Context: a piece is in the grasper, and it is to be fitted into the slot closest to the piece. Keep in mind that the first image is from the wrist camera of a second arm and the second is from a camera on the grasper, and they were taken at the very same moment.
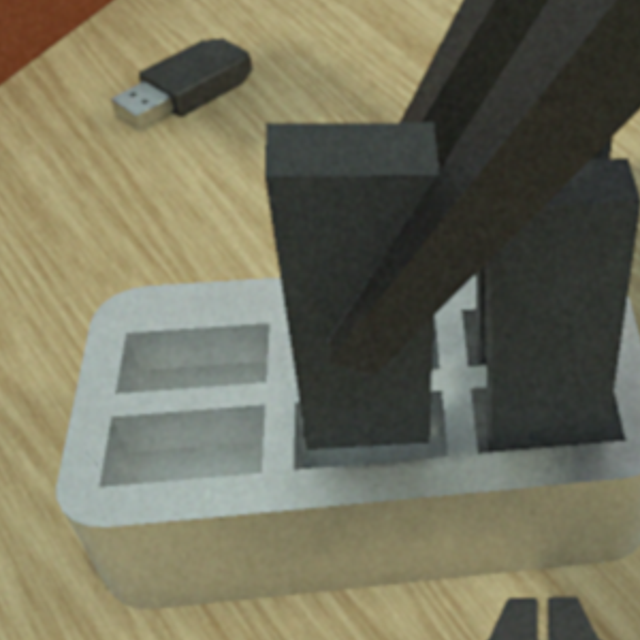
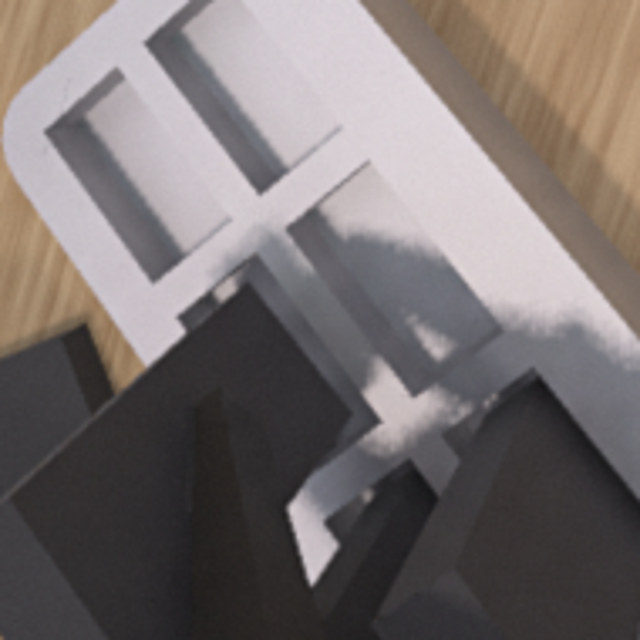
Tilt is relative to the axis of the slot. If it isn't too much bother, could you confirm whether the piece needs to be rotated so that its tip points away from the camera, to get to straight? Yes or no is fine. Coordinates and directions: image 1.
No

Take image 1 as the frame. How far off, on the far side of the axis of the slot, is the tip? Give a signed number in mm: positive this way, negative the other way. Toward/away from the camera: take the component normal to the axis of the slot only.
0.4

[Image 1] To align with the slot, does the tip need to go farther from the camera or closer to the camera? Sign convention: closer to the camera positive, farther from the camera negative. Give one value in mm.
0.4

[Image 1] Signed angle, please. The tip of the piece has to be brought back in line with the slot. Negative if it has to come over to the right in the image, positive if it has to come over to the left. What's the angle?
-3°

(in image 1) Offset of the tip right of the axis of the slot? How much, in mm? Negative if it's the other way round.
-0.3

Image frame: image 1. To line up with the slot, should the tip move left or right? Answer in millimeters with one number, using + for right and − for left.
0.3
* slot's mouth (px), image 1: (370, 428)
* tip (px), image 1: (367, 423)
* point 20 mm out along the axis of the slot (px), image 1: (359, 358)
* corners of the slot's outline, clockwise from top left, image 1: (294, 401), (442, 390), (448, 456), (292, 470)
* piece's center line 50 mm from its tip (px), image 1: (357, 238)
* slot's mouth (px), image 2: (276, 367)
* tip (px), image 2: (274, 366)
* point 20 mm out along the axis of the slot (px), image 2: (229, 409)
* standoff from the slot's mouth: 1.3 mm
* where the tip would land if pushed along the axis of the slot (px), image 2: (276, 364)
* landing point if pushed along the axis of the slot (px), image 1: (368, 427)
